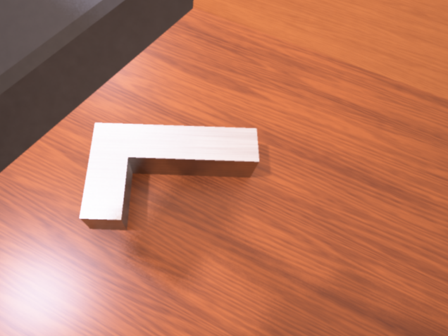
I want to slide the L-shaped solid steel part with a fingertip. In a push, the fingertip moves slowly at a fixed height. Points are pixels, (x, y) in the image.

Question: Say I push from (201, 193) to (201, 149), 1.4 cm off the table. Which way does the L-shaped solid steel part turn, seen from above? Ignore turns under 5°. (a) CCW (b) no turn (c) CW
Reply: a
